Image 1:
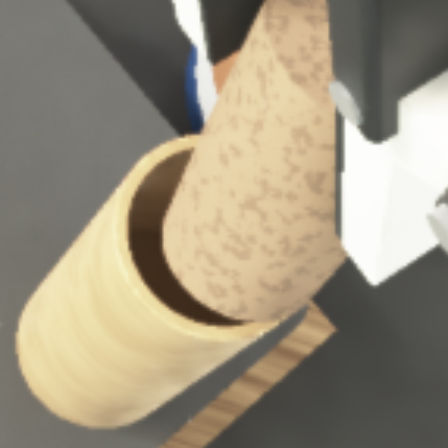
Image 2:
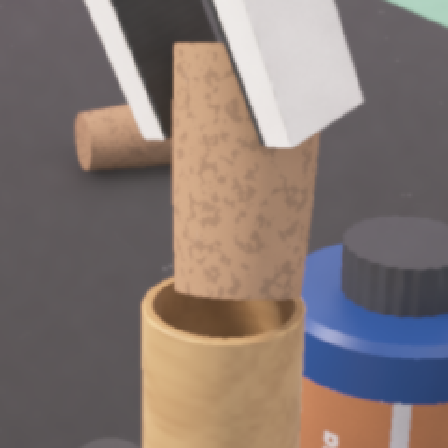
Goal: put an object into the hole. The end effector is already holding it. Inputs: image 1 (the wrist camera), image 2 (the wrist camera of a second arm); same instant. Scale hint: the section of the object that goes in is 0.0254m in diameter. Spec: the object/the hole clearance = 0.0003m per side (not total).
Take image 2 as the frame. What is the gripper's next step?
Tilt the object's rear end 20° toward the camera, pivoting on its leading end. Shift the object 2 mm left and 3 mm away from the camera. Then slide it straight in.
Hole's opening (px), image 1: [218, 235]
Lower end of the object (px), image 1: [241, 251]
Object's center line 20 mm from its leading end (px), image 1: [297, 163]
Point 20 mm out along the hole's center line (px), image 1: [264, 192]
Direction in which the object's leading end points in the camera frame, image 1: [-0.39, 0.56, 0.73]
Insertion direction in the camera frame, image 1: [-0.35, 0.26, 0.90]
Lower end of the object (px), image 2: [238, 291]
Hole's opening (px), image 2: [224, 304]
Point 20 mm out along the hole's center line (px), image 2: [226, 201]
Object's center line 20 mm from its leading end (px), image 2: [243, 179]
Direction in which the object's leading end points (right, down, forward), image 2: [-0.05, 1.00, 0.07]
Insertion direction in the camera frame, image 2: [-0.03, 0.92, 0.40]
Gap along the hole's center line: 4 mm
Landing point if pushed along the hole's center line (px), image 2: [237, 311]
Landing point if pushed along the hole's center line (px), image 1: [232, 259]
